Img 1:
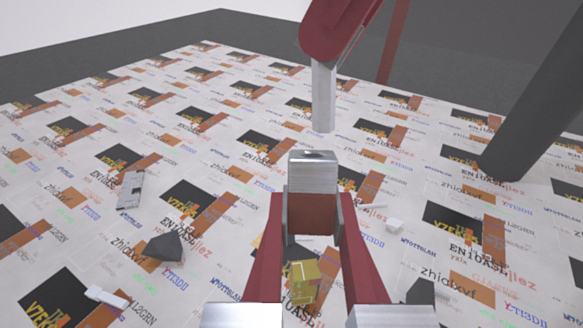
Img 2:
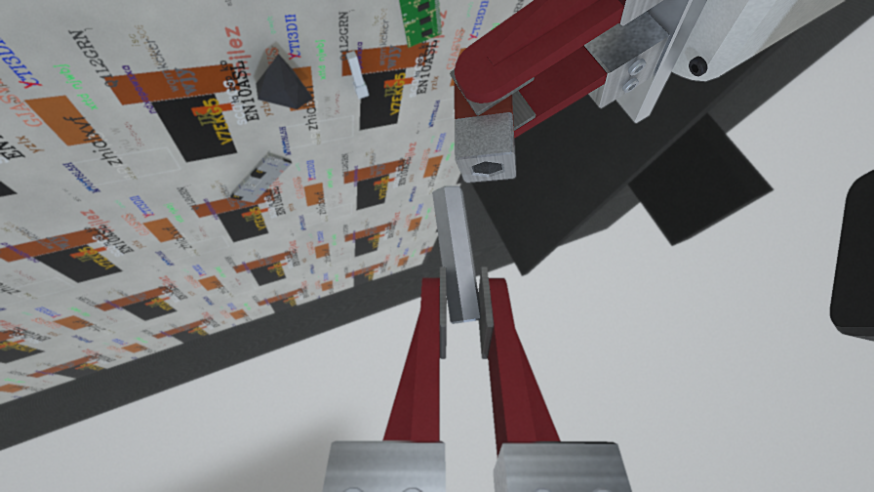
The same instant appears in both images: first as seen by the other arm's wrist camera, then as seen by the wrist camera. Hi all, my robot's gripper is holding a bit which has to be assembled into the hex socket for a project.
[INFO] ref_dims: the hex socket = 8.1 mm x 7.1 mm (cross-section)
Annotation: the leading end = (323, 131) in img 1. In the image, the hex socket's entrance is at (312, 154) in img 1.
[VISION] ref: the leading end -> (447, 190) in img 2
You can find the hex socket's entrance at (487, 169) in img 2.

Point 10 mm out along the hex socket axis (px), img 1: (313, 121)
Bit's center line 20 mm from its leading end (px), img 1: (323, 67)
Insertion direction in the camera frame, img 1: [-0.01, 0.96, 0.28]
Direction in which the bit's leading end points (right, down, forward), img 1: [0.04, 0.92, 0.40]
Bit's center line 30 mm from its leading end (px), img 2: (466, 320)
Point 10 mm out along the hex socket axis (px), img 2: (488, 209)
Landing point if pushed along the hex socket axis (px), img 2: (447, 166)
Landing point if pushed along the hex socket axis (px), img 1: (322, 148)

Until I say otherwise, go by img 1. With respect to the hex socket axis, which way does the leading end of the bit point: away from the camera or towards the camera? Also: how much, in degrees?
Away, 7 degrees

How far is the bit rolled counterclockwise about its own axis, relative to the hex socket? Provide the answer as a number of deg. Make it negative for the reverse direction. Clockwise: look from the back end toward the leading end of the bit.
0

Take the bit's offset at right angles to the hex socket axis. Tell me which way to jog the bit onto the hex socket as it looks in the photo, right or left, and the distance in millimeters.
Left, 3.2 millimeters

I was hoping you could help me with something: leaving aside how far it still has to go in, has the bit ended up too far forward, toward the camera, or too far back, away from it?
back

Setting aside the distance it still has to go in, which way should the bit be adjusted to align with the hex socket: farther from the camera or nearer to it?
Nearer

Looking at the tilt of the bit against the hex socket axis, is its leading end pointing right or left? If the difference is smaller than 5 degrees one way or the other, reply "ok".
ok

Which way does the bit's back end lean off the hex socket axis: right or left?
Left
